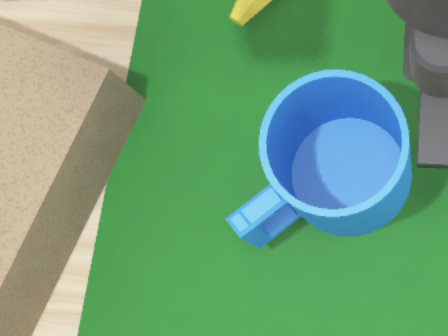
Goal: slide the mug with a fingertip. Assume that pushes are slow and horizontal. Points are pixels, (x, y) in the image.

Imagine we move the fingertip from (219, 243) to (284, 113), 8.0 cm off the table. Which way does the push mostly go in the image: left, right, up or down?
up

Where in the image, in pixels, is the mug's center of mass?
(333, 169)

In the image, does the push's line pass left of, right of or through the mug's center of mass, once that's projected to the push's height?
Left of it

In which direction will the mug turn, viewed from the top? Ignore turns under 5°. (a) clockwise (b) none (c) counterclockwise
a
